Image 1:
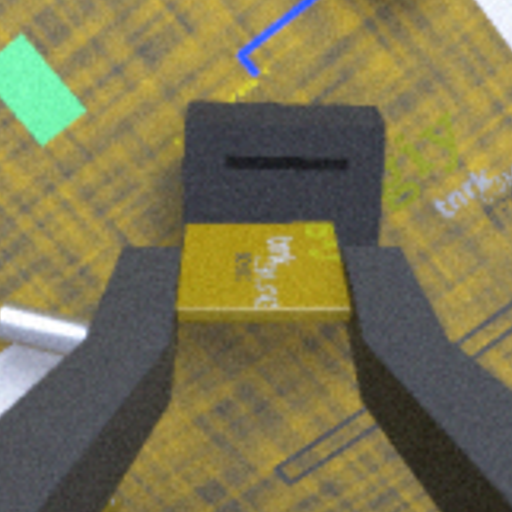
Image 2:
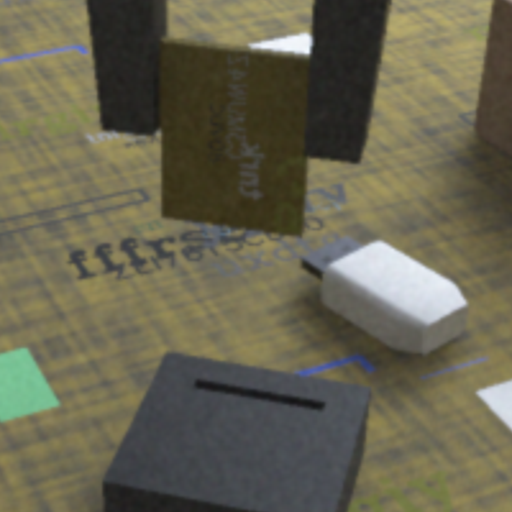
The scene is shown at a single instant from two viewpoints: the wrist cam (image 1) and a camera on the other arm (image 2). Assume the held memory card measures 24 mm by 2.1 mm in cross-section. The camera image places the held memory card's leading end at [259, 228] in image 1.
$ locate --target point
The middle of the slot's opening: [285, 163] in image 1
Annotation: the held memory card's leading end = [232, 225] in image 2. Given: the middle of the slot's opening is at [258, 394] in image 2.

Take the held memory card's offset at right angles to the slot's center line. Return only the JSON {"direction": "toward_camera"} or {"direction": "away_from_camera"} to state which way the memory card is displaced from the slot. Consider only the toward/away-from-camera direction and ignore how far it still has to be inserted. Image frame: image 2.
{"direction": "away_from_camera"}

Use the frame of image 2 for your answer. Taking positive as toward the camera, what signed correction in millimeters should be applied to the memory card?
+1 mm

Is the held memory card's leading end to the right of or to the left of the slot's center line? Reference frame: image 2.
left

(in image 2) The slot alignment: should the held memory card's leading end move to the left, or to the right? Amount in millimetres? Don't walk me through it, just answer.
right, 6 mm
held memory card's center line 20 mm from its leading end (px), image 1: [261, 279]
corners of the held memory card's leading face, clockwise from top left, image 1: [186, 222], [332, 222], [331, 234], [186, 234]
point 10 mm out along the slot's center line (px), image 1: [287, 180]
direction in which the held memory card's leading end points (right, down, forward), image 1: [0.00, -0.19, 0.98]
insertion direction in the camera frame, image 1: [0.00, -0.18, 0.98]
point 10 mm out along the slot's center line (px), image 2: [260, 351]
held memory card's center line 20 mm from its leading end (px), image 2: [235, 118]
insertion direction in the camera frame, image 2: [-0.01, 0.78, 0.63]
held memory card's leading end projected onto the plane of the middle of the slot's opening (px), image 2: [228, 388]
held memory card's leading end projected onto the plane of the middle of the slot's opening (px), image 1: [256, 162]
